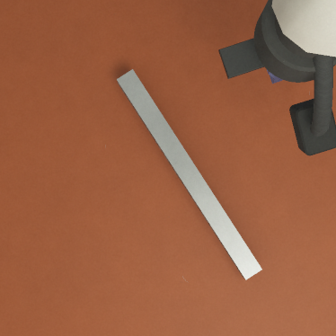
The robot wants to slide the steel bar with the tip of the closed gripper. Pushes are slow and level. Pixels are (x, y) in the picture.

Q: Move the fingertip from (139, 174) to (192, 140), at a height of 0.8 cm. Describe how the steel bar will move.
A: It slides, and turns clockwise by about 20° (seen from above).
